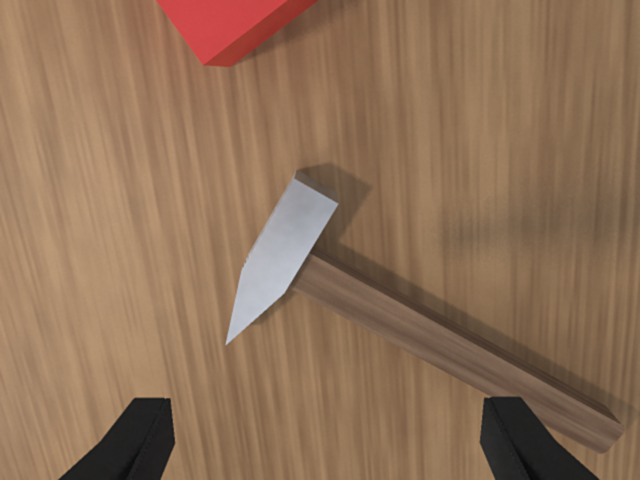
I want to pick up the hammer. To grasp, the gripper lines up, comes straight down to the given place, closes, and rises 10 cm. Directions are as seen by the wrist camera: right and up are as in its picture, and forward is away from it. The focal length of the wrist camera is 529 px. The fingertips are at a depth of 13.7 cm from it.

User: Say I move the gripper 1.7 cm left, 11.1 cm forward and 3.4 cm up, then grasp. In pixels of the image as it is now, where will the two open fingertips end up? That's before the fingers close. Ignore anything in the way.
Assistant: (202, 268) and (373, 267)

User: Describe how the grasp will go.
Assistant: It's held firmly, and lifts cleanly.

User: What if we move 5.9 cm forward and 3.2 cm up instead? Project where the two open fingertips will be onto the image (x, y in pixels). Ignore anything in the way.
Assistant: (215, 280) and (431, 279)
